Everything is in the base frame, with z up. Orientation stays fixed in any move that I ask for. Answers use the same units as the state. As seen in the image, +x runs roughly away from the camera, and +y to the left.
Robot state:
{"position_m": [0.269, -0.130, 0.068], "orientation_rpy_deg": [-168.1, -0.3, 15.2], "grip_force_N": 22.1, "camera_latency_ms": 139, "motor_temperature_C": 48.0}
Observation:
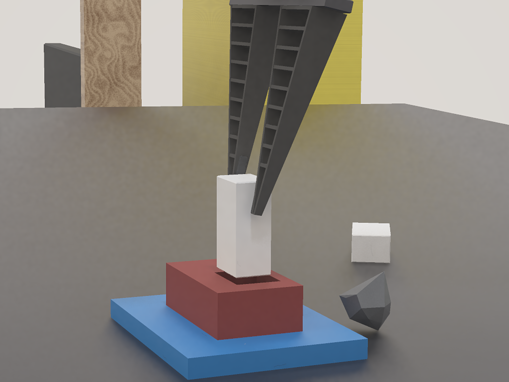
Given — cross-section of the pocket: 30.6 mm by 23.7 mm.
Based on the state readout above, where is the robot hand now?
[0.269, -0.130, 0.068]
